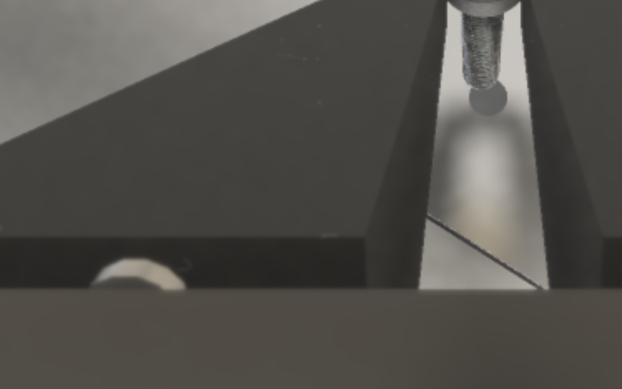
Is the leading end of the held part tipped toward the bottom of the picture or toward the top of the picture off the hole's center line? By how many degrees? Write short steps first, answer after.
Leading end at [480, 73]
30 mm back along its center line: [482, 18]
If it were straight, that would be at [480, 38]
The difference has a component of 19.7 px toward the top of the picture
At about 5.28 px/mm, that's 19.7 / 5.28 = 3.7 mm
Its top leans asin(3.7 / 30) = 7° that way, so its leading end points toward the bottom of the picture
So: down, 7°
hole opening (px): [488, 96]
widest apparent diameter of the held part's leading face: 35 px
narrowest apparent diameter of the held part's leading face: 33 px
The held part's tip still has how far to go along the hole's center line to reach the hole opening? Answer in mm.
Hard to tell when looking along the axis: probably 19 to 40 mm. A side view would help.
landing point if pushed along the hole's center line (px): [481, 95]
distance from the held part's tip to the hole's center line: 1.7 mm
